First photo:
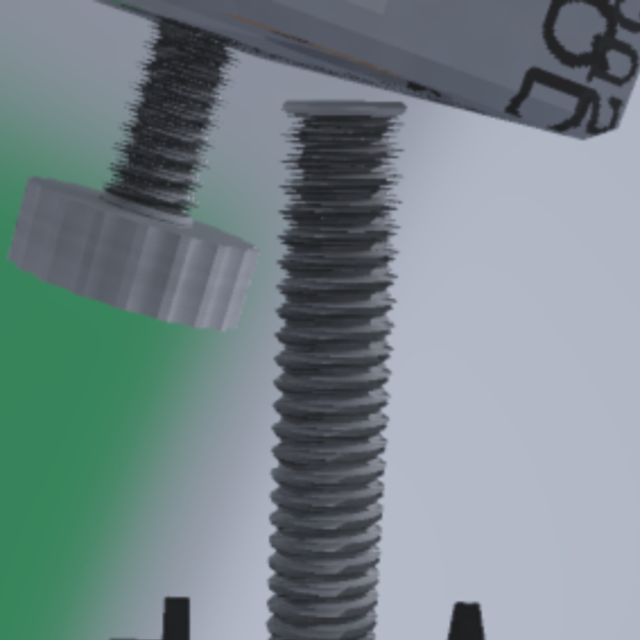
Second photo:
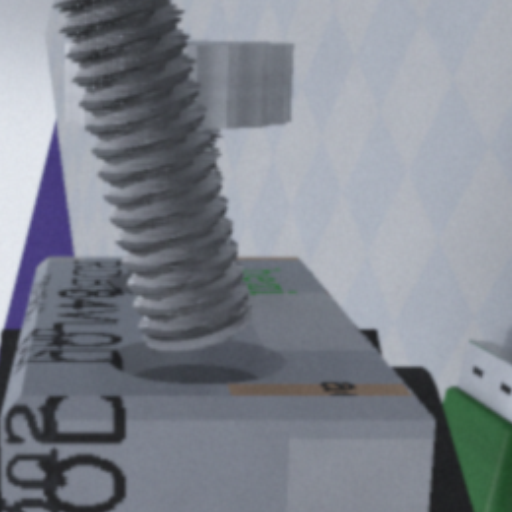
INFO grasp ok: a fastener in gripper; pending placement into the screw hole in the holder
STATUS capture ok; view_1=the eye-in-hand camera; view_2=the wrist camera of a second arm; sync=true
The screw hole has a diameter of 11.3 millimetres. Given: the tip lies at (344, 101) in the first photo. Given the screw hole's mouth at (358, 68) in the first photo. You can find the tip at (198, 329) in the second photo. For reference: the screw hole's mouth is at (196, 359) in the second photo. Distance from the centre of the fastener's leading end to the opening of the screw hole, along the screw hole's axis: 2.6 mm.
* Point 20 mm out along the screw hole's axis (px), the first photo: (278, 318)
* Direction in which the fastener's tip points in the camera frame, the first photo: [0.01, -0.94, -0.34]
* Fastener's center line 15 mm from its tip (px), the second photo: (156, 162)
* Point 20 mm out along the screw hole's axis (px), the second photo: (201, 122)
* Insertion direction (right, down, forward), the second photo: [0.00, 0.96, 0.27]
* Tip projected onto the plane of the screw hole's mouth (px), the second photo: (198, 358)
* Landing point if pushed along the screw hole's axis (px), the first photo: (355, 67)
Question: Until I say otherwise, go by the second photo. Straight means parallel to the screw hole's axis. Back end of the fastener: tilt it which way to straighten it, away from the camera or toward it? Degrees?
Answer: Away from the camera, 7.7°
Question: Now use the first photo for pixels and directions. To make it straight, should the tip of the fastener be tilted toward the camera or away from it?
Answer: The tip should be tilted 1.7° away from the camera.
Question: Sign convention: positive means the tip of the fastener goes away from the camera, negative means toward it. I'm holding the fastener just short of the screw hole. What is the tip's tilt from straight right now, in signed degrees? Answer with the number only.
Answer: -1.7
